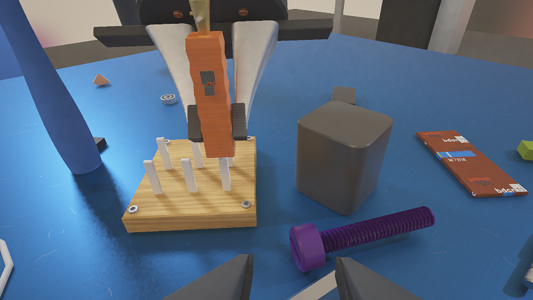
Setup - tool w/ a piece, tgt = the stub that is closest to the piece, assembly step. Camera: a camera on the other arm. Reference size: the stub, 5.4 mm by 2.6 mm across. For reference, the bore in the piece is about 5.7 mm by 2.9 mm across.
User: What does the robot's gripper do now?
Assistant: It's lined up and straight, so guide it straight on.
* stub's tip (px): (222, 157)
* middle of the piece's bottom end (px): (221, 151)
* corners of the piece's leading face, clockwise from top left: (209, 145), (236, 144), (234, 157), (206, 158)
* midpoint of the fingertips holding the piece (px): (218, 139)
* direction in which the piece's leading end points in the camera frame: [0.03, 0.82, 0.57]
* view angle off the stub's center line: 55°
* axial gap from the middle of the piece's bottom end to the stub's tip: 4.6 mm
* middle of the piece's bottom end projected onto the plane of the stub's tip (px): (222, 157)
